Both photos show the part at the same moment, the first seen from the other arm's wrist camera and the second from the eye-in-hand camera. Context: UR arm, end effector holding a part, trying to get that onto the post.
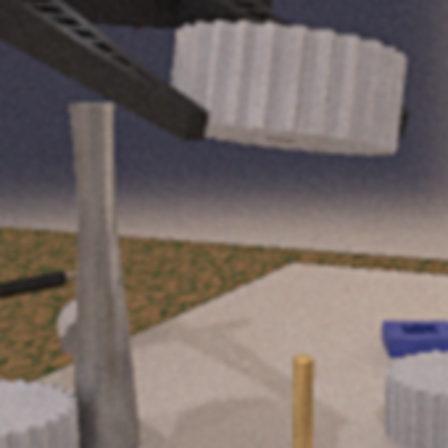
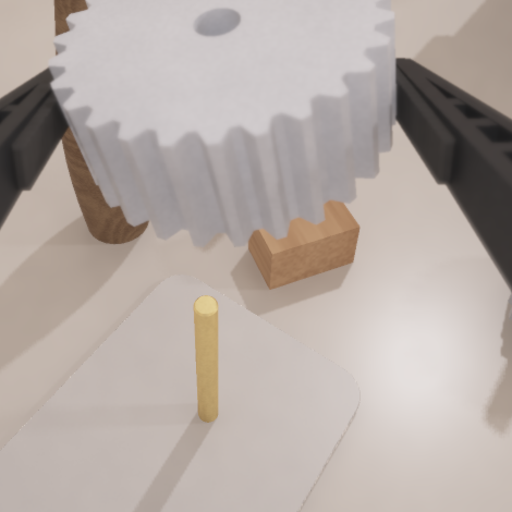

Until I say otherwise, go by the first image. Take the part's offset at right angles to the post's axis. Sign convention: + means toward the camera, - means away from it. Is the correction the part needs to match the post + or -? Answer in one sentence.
The correction is -.

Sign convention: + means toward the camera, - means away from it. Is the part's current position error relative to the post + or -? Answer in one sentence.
The error is +.

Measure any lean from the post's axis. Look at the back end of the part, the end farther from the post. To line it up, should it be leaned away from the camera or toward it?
Toward it

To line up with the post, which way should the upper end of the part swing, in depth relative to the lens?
Toward the lens

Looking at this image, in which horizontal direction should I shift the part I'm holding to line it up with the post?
To the right.

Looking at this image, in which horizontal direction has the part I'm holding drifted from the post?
To the left.

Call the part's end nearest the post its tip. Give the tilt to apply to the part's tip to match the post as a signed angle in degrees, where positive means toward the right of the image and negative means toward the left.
+6.6°

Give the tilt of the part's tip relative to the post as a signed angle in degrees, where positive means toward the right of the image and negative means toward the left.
-6.6°

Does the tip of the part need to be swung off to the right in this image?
Yes.
